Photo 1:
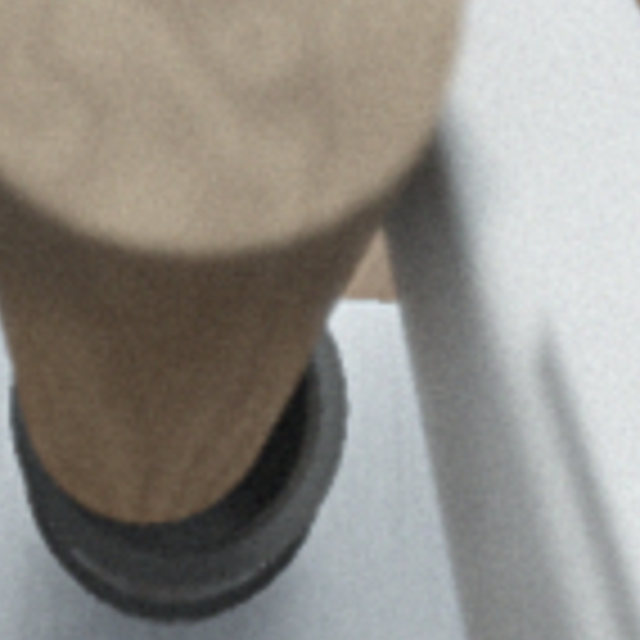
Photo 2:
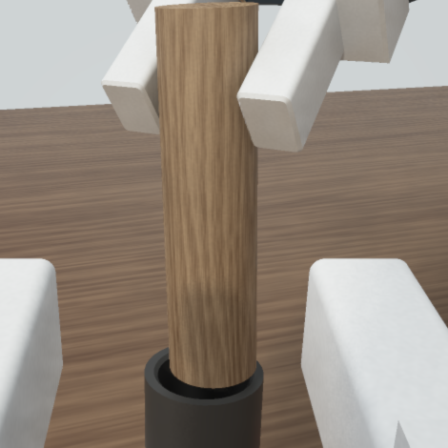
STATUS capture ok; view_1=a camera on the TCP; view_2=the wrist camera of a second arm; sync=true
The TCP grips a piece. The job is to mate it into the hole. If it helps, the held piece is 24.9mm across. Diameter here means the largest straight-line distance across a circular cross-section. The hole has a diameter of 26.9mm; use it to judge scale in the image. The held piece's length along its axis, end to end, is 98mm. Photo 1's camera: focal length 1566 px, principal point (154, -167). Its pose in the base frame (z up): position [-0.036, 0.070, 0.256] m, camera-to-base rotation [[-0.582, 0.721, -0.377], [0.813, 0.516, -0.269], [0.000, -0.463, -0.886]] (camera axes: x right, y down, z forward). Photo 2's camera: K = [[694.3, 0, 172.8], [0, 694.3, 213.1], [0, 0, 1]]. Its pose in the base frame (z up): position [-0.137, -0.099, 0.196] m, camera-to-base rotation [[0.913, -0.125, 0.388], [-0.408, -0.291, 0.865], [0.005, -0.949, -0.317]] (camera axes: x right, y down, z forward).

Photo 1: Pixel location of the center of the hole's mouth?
(178, 398)
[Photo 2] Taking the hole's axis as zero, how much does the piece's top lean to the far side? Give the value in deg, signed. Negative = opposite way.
-1
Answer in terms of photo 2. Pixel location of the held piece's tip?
(212, 363)
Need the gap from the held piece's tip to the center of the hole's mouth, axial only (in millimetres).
3.8
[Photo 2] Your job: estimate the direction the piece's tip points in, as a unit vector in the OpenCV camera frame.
[0.04, 0.94, 0.33]
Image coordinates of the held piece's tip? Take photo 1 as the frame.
(147, 387)
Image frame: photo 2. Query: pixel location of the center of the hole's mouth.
(203, 371)
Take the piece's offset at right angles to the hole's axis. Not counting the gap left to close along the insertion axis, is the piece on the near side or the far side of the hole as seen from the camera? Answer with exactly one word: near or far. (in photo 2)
near
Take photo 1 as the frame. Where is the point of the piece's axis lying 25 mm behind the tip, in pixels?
(153, 332)
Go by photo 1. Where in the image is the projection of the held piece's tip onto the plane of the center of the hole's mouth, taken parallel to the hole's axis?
(147, 393)
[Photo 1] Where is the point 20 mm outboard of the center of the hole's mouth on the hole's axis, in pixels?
(181, 366)
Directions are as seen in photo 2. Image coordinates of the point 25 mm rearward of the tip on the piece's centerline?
(211, 284)
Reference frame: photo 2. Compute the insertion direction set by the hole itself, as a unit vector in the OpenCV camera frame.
[-0.01, 0.95, 0.32]
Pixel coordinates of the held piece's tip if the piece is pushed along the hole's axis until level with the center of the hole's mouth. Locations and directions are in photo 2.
(212, 374)
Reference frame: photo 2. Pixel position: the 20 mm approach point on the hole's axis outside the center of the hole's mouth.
(205, 308)
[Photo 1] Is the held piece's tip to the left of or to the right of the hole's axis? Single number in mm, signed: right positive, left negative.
-3.2
